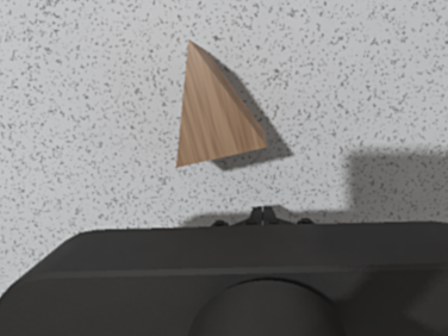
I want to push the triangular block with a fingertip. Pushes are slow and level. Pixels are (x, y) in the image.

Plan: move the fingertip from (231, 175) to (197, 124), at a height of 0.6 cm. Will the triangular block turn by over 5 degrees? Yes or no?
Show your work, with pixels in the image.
In the image, it goes mostly up.
The center of mass is at (217, 115). Projected to the push's height, it's at (220, 112).
The push's line passes left of the center of mass.
Pushing up, left of the center of mass, turns it clockwise.
Answer: Yes
